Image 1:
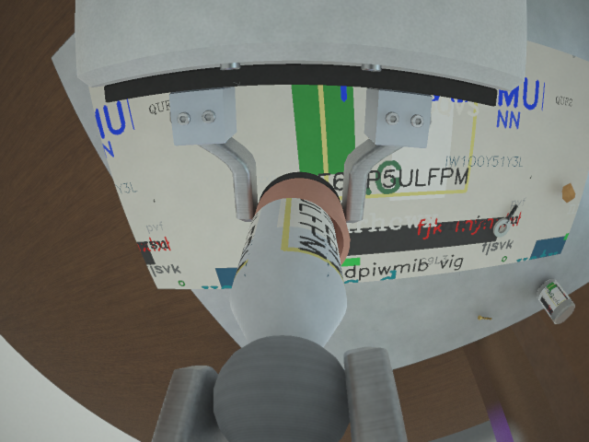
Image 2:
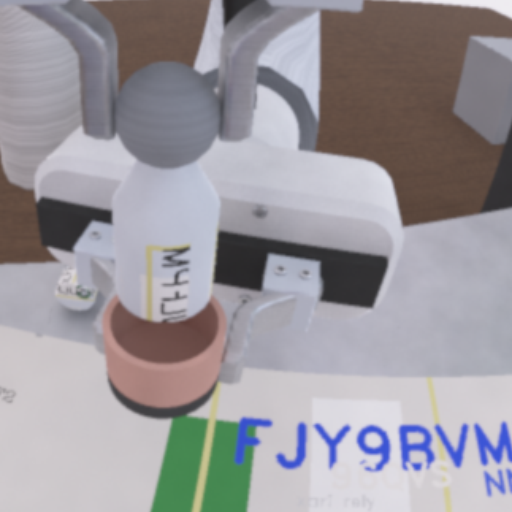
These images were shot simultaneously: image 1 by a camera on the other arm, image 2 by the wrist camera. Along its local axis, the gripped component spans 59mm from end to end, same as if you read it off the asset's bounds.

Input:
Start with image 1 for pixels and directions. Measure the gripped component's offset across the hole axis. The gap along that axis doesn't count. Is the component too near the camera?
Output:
Yes
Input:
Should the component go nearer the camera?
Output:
No
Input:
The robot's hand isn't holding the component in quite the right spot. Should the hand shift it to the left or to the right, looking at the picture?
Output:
It should shift it to the right.
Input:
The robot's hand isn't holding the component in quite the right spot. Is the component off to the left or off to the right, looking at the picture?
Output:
It's off to the left.
